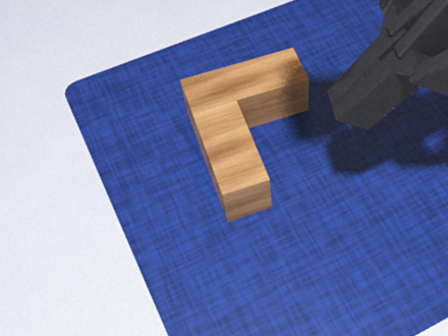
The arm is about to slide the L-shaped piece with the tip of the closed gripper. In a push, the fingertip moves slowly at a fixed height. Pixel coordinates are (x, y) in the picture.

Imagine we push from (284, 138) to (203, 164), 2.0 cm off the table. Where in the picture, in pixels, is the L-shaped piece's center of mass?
(240, 123)

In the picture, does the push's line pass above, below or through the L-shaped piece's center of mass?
Below it

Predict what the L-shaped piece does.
It slides, and turns clockwise by about 35° (seen from above).
